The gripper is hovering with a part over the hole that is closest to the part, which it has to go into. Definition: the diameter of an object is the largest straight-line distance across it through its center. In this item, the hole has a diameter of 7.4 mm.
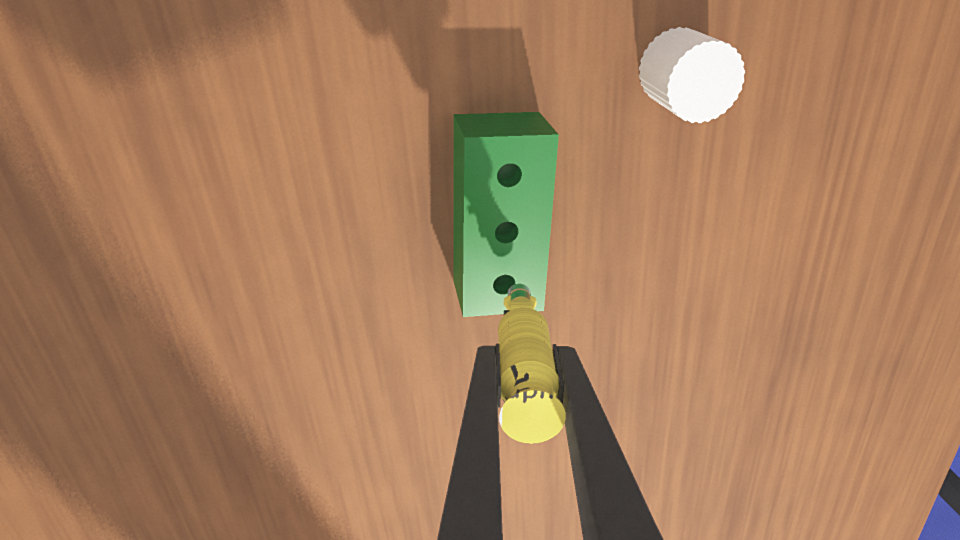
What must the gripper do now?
Tilt the part's back end 8° right and 7° away from the camera, pivoting on its leading end. Move the part 3.3 mm left and 1.7 mm away from the camera. Then push it straight in.

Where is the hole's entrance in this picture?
(504, 284)

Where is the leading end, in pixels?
(519, 292)

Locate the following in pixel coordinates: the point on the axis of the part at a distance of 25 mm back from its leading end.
(523, 336)

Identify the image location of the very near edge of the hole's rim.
(500, 275)

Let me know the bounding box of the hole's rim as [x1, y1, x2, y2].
[492, 274, 515, 294]

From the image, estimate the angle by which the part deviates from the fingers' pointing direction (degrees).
0

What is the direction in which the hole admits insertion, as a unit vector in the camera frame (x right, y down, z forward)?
[-0.17, -0.50, 0.85]

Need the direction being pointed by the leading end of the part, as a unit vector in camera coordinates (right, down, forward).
[0.00, -0.44, 0.90]

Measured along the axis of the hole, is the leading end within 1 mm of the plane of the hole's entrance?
no

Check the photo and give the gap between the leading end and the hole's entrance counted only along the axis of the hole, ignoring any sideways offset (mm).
9.7

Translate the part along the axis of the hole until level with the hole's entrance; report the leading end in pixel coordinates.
(512, 276)

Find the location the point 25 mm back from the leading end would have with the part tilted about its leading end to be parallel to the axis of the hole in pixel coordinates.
(539, 340)
